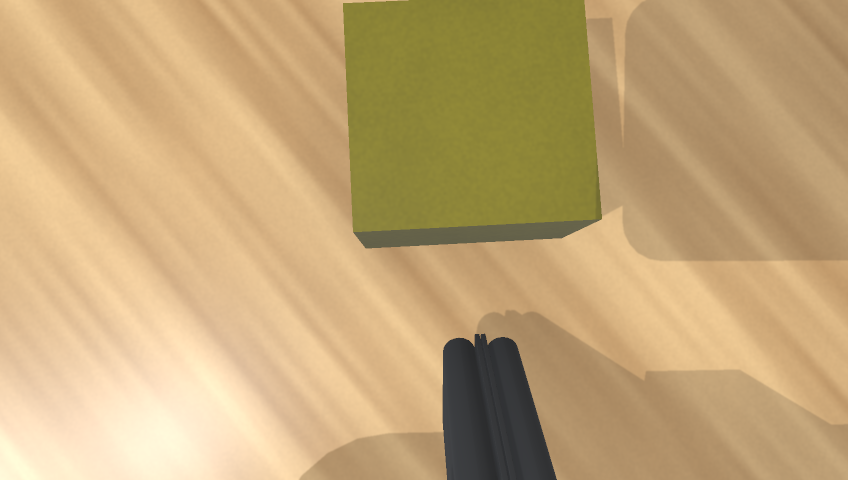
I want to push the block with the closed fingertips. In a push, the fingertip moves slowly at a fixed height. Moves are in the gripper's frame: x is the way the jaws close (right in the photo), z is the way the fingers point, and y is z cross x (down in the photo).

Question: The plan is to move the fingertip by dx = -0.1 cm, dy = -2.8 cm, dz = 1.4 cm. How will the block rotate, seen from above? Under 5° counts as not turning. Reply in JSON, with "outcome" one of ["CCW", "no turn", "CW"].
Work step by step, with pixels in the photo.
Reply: The push goes from (478, 382) to (468, 178).
In the photo, it goes mostly up.
The center of mass is at (463, 133).
The push's line passes through the center of mass.
Pushing up, through the center of mass, slides it with almost no turn.
Answer: {"outcome": "no turn"}

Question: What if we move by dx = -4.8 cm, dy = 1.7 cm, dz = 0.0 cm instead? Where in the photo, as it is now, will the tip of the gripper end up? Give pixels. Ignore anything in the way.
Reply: (178, 479)

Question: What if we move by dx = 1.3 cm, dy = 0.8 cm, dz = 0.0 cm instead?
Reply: (559, 424)
